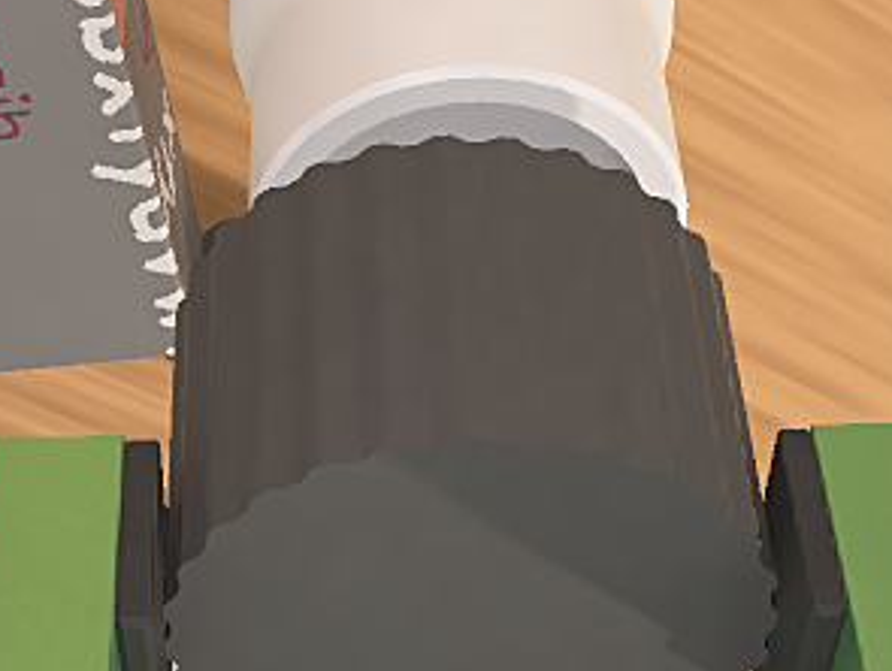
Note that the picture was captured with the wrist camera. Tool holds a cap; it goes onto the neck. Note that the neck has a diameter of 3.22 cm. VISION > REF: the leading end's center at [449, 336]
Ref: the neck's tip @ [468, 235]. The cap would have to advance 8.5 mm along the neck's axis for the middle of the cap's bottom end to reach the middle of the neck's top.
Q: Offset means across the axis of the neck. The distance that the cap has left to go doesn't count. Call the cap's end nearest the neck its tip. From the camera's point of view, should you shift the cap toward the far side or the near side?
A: The near side
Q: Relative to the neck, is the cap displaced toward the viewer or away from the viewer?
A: Away from the viewer
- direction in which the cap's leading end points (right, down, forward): [-0.03, -0.71, 0.70]
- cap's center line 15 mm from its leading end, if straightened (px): [461, 503]
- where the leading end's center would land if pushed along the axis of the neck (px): [443, 251]
